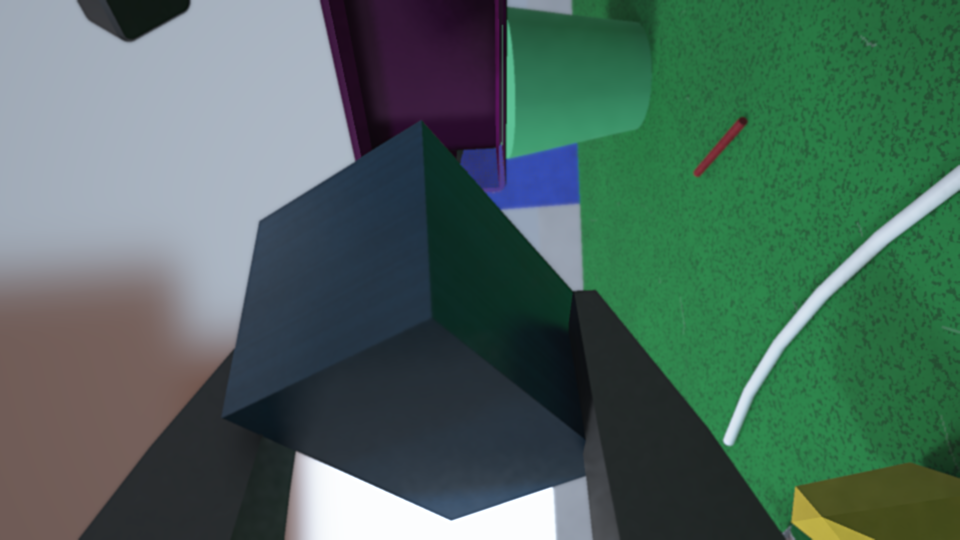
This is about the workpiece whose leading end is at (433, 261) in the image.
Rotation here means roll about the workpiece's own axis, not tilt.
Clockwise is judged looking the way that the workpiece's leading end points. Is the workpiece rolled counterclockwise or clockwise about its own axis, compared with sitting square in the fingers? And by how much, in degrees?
31° counterclockwise
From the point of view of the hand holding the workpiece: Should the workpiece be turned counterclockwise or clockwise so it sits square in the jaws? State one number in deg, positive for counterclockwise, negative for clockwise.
-31
